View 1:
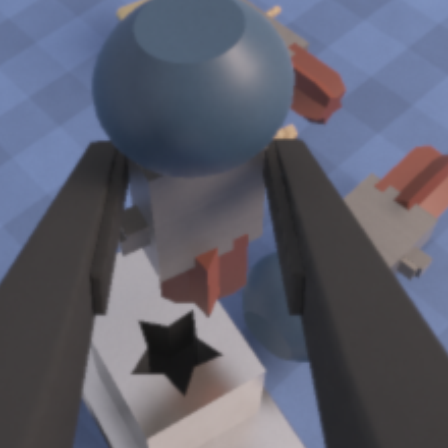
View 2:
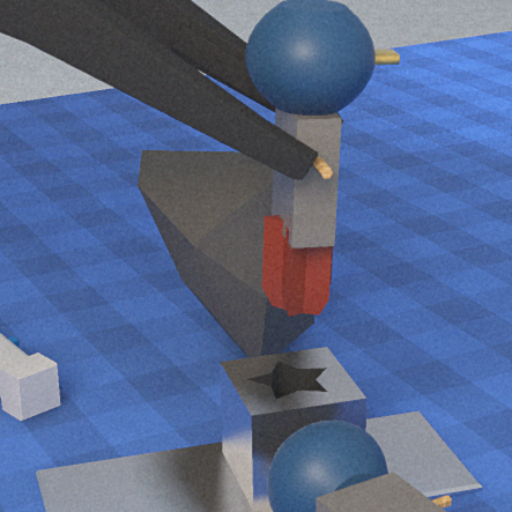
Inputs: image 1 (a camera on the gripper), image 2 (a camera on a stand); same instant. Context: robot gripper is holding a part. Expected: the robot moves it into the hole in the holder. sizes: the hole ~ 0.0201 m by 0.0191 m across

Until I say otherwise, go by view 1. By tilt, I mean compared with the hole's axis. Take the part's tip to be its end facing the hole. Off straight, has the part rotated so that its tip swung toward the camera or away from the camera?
Toward the camera
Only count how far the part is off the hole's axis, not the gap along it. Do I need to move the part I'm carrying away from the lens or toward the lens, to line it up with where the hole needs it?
I need to move it toward the lens.
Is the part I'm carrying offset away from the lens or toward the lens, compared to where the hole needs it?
It's offset away from the lens.
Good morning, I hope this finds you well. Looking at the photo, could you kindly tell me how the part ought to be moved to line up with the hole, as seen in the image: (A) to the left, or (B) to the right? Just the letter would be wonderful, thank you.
A
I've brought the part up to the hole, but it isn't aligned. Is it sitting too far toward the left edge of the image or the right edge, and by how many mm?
The right edge, 5.9 mm
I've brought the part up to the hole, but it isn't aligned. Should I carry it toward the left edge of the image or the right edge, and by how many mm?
The left edge, 5.9 mm
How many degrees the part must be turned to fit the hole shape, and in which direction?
4° counterclockwise
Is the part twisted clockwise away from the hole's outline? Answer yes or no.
Yes
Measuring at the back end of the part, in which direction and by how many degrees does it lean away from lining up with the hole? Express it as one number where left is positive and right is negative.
+2°
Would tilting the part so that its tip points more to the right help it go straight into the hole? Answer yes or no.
no
